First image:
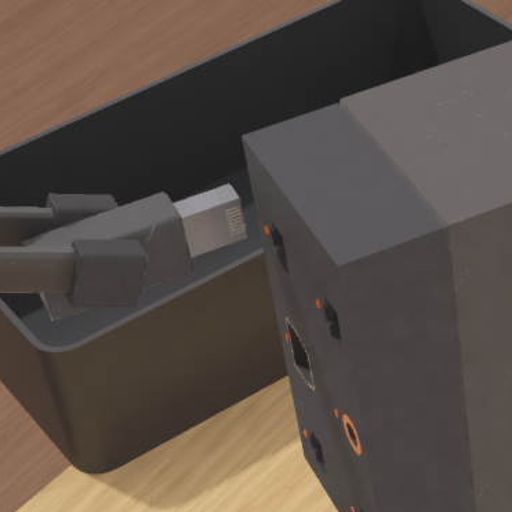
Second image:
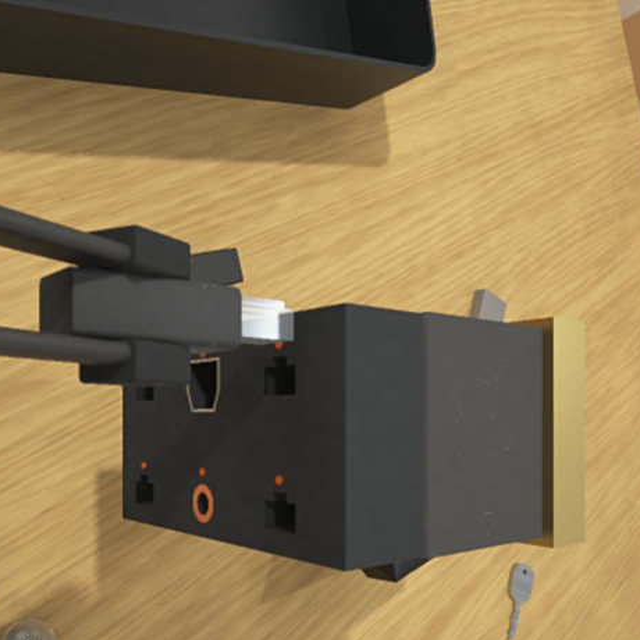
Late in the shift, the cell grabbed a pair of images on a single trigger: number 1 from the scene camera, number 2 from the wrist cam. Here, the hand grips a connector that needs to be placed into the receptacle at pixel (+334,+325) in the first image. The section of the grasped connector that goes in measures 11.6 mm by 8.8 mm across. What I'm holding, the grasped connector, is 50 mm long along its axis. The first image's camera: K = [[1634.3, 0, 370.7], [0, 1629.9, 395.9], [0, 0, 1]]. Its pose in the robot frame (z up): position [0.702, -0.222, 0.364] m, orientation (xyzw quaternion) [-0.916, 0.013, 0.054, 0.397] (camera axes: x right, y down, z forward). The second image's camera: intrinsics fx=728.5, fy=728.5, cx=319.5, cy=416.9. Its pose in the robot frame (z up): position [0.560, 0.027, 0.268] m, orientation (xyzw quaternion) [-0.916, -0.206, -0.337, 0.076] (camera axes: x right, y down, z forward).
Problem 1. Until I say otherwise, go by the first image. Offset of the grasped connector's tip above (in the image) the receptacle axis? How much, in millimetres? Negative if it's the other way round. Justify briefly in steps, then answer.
Tip at (239, 210), receptacle at (334, 325)
Gap along the axis ≈ 5.0 mm
Pushed straight in, it lands at (259, 203)
Its miss has a component of 139.6 px up in the image
Scale that way ≈ 4.4 px/mm
Offset = 139.6 / 4.4 = 31.7 mm
Final answer: 31.7
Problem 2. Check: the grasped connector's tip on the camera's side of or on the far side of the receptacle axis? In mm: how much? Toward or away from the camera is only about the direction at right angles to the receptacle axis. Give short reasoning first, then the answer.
The first image: tip at (239, 210), receptacle at (334, 325)
The second image: tip at (277, 327), receptacle at (279, 516)
Let g be the gap along the axis, d the offset away from the first image's camera, and s the offset downward in the first image
s ≈ -31.7 mm
In the first image it looks 11.3 mm out along the axis: 0.97 g + 0.23 d + 0.01 s = 11.3
In the second image it looks -41.4 mm across the axis (down is positive): -0.87 d + 0.49 s = -41.4
Solving: g = 4.9 mm, d = 29.7 mm
Final answer: far side, 29.7 mm
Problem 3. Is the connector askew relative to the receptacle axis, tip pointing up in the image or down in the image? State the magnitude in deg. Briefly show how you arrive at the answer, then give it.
Tip at (239, 210)
20 mm back along its center line: (159, 238)
If it were straight, that would be at (159, 238)
The difference has a component of 0.0 px down in the image
At about 4.34 px/mm, that's 0.0 / 4.34 = 0.0 mm
Its tail end leans asin(0.0 / 20) = 0° that way
Final answer: 0 degrees
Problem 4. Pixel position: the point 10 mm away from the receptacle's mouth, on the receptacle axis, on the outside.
(292, 340)
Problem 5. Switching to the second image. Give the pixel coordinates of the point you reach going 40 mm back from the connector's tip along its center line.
(106, 310)
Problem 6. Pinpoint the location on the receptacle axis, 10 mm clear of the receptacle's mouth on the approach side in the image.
(243, 520)
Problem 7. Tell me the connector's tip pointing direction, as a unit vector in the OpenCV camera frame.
[0.76, 0.00, 0.65]
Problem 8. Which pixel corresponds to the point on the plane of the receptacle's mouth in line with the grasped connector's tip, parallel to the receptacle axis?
(295, 329)
